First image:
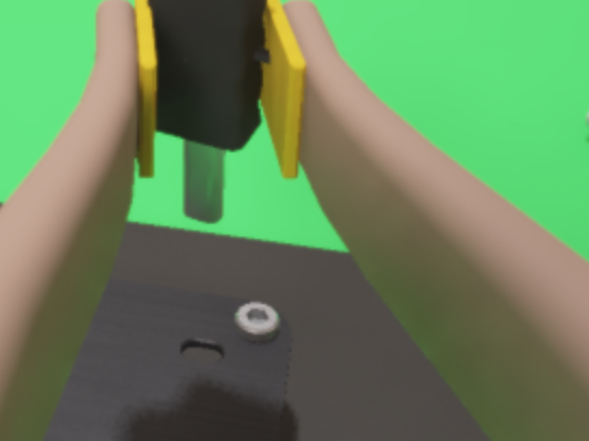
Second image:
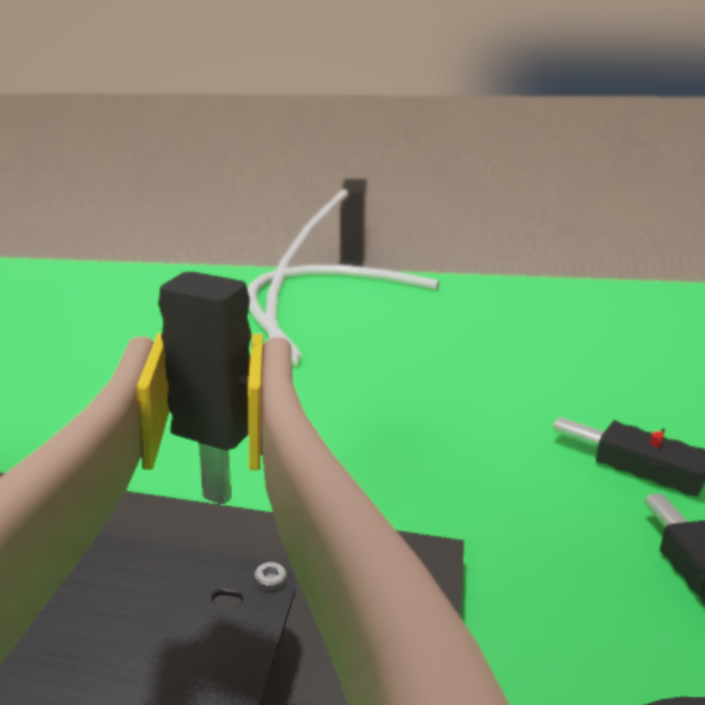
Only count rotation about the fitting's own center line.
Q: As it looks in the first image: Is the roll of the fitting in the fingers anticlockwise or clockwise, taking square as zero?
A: clockwise
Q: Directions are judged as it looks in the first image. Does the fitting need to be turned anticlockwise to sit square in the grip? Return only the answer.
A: yes
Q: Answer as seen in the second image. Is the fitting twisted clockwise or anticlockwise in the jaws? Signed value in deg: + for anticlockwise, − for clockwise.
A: -28
